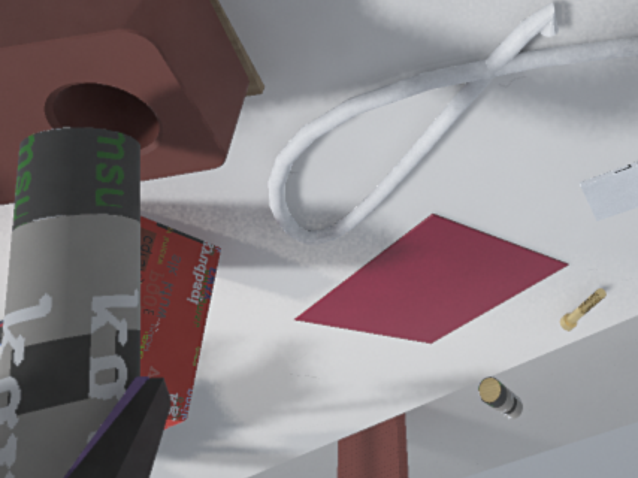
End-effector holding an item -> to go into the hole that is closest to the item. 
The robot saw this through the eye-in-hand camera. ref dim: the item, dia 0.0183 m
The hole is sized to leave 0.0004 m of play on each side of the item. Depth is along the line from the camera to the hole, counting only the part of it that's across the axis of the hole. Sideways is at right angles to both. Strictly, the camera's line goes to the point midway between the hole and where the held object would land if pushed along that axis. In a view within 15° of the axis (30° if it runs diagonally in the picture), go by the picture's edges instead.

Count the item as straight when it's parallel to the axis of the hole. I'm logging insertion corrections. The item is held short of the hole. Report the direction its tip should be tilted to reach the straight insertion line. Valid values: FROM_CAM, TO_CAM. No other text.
FROM_CAM

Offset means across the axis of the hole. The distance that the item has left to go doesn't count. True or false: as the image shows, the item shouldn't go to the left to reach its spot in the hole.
True

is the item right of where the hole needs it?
no

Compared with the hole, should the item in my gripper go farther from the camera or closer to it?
It should go farther from the camera.

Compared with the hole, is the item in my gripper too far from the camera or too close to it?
It's too close to the camera.

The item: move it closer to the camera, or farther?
Farther

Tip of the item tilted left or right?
Left

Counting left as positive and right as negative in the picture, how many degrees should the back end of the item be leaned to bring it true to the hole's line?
22°
